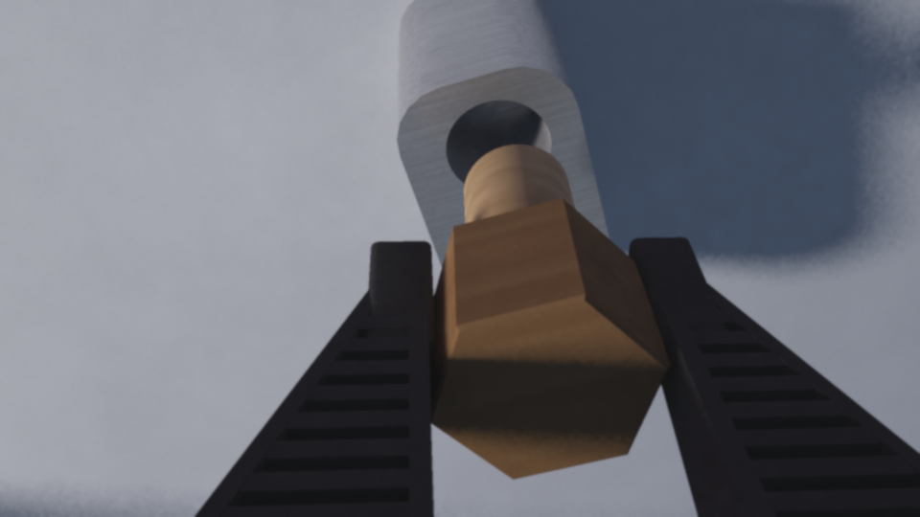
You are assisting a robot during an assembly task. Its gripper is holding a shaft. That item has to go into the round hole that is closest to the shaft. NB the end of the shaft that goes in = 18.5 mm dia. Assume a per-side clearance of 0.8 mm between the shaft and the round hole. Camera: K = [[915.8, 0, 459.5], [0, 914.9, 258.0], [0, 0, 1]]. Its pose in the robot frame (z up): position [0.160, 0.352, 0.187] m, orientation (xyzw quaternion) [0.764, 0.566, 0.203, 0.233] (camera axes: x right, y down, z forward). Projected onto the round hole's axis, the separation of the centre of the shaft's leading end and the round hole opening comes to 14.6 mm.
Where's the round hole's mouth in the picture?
(498, 148)
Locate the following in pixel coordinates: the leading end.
(515, 187)
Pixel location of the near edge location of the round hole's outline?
(490, 101)
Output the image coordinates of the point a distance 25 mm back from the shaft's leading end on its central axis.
(527, 265)
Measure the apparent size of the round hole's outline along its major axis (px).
106
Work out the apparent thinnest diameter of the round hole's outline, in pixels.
92
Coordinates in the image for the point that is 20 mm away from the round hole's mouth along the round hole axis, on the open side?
(508, 204)
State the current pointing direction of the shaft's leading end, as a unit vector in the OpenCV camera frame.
[-0.02, -0.54, 0.84]
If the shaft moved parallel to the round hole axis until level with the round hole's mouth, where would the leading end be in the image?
(508, 147)
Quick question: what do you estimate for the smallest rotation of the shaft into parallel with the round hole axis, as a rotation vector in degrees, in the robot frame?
[-1, 3, 0]
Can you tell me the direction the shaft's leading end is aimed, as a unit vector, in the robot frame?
[0.06, 0.01, -1.00]
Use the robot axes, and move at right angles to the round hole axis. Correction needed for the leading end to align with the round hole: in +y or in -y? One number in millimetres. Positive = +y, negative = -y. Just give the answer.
-2
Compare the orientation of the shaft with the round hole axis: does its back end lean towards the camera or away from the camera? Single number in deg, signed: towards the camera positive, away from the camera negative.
3
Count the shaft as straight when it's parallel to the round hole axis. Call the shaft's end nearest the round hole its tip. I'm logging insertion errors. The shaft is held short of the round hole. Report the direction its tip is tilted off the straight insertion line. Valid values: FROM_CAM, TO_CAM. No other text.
FROM_CAM
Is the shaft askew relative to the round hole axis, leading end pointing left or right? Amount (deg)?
1 degree right
